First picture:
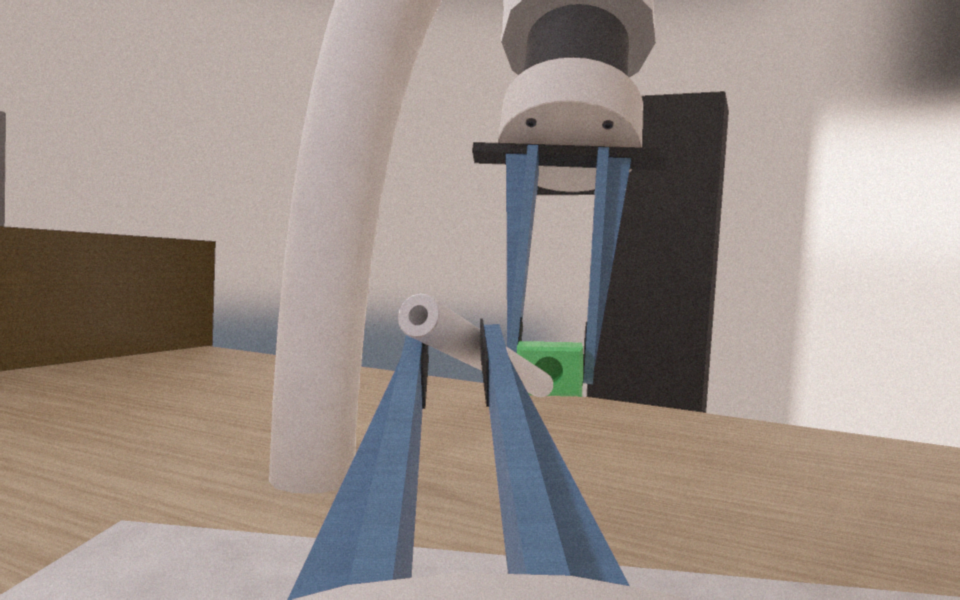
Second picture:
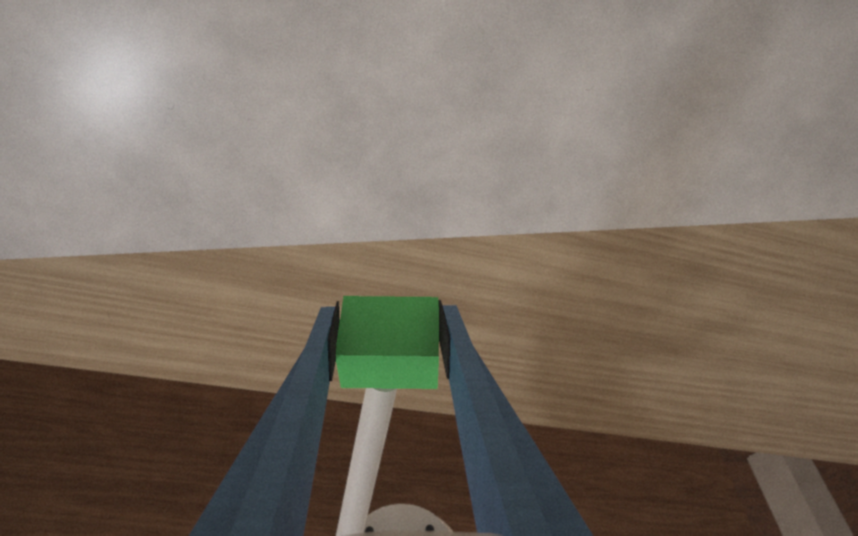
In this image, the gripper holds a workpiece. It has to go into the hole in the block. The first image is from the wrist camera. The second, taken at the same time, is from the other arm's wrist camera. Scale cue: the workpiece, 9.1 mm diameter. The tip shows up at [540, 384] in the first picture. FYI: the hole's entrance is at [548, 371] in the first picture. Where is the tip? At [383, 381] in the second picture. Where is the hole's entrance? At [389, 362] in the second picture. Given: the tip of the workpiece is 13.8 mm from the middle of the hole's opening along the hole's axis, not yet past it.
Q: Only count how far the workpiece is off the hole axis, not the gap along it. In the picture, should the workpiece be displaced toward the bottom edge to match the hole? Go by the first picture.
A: No

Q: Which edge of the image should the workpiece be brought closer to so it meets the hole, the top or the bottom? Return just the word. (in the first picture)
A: top

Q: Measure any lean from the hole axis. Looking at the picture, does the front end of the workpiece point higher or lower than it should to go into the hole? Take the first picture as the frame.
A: lower

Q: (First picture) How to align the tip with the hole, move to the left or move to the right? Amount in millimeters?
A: 2.5 mm right

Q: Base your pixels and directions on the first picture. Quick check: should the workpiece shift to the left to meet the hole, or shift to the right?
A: It should shift to the right.
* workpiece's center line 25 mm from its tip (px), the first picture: [524, 375]
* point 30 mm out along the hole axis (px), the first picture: [546, 386]
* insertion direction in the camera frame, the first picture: [0.12, -0.07, 0.99]
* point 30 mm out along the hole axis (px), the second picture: [392, 417]
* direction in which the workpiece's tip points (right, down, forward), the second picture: [0.21, -0.86, -0.46]
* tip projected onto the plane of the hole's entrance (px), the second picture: [380, 354]
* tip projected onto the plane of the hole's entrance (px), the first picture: [541, 377]

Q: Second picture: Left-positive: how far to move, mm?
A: -2.1 mm

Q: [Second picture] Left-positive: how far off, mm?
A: 2.1 mm

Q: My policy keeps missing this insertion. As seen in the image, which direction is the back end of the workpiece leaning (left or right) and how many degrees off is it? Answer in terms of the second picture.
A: Left, 13 degrees
